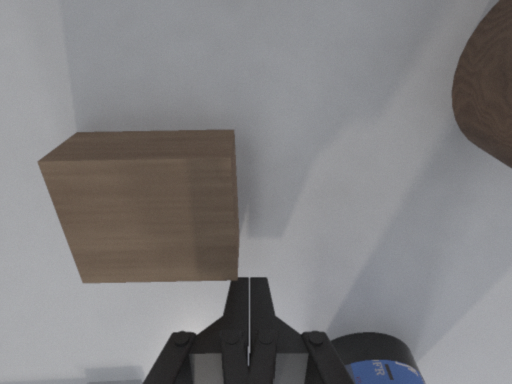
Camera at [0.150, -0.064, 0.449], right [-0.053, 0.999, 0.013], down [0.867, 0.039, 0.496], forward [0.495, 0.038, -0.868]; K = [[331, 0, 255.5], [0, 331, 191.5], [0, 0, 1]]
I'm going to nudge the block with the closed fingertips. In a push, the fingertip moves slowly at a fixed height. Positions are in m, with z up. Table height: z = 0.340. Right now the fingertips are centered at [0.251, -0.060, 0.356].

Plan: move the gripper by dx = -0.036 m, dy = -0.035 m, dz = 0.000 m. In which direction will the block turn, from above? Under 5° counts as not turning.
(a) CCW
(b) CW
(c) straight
c

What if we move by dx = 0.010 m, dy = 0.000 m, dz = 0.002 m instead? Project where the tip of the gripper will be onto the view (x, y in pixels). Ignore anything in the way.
[248, 319]

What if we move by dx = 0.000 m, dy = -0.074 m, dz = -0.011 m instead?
[71, 274]
